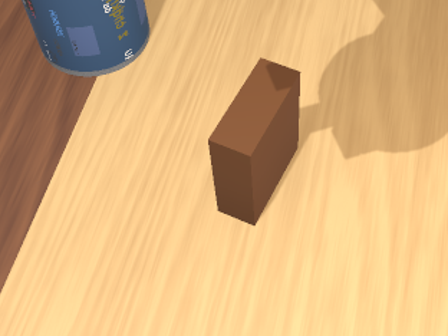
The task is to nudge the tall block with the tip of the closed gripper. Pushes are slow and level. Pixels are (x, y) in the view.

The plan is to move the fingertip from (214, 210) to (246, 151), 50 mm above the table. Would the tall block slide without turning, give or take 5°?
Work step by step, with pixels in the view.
In the view, it goes mostly up.
The center of mass is at (257, 144). Projected to the push's height, it's at (256, 129).
The push's line passes through the center of mass.
Pushing up, through the center of mass, slides it with almost no turn.
Answer: Yes.
